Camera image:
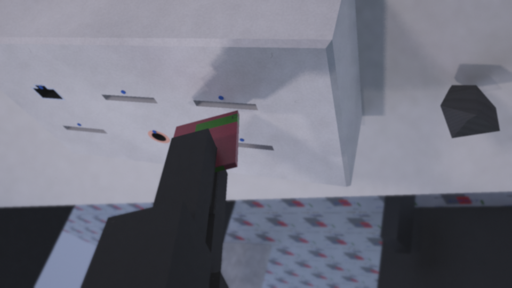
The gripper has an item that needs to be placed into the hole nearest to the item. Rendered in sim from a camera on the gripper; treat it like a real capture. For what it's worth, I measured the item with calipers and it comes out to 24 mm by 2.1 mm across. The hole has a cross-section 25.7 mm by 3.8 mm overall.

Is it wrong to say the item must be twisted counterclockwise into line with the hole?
Yes
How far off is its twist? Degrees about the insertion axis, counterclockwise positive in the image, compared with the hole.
+5
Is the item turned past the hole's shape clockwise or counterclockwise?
counterclockwise
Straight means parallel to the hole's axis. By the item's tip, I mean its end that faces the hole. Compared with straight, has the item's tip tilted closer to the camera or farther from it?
Farther from the camera.
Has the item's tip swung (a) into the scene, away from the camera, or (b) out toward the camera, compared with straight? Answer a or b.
a
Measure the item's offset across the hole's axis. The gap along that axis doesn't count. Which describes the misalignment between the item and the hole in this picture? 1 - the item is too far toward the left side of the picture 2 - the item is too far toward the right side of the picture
1
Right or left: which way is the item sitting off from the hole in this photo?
left
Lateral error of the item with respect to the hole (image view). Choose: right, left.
Left
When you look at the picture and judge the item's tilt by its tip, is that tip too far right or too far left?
The tip is too far left.
